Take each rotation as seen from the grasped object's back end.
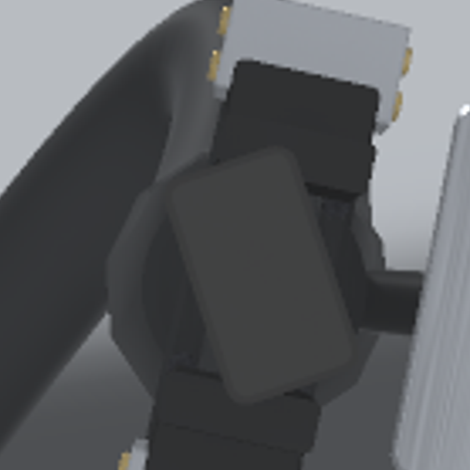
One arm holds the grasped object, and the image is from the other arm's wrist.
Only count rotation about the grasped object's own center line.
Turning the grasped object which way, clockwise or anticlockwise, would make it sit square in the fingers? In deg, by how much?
Anticlockwise, 31 deg
